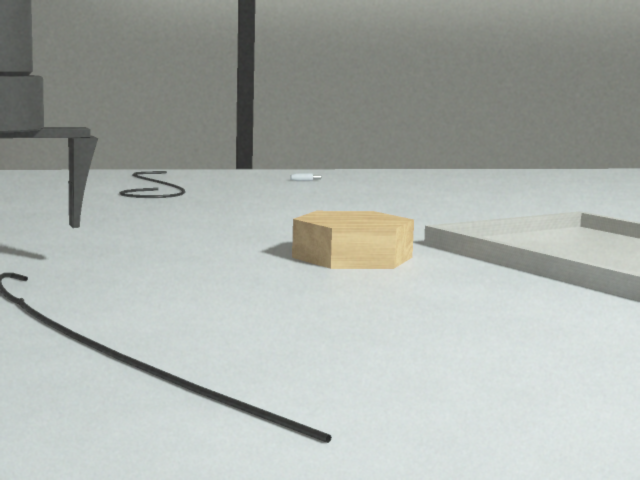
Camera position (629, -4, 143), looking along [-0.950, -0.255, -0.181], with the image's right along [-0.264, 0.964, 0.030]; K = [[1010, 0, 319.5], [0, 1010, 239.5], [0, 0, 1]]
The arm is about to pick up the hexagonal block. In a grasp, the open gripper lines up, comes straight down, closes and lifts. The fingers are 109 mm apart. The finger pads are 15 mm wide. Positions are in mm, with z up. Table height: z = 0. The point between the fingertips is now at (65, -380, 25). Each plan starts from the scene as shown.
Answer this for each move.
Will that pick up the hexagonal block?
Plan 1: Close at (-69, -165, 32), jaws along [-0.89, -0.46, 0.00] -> No.
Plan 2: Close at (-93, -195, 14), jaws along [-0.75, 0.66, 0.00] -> No.
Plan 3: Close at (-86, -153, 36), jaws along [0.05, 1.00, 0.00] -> No.
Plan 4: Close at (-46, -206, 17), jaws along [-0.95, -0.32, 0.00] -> No.
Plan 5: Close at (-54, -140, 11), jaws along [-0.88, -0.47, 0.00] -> No.
